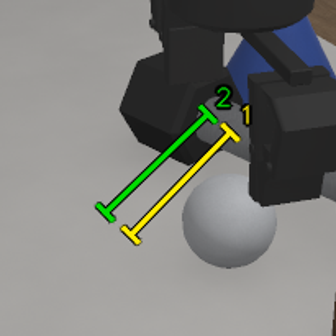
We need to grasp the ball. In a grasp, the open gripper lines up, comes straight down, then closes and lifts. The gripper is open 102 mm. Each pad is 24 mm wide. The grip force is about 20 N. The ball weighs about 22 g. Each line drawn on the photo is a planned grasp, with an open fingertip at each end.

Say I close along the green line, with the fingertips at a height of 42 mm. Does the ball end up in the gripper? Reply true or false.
false
